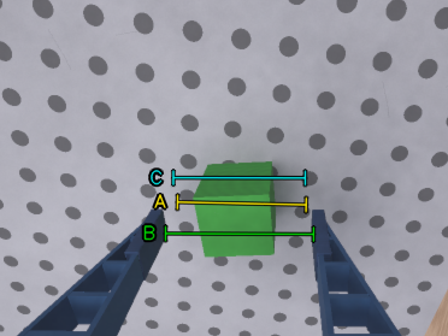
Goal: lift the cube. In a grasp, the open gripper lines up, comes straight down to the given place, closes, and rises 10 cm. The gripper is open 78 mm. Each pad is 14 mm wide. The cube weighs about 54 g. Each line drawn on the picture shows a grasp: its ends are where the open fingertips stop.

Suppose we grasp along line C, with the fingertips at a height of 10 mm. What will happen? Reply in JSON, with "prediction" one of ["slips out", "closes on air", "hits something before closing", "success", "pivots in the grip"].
{"prediction": "success"}
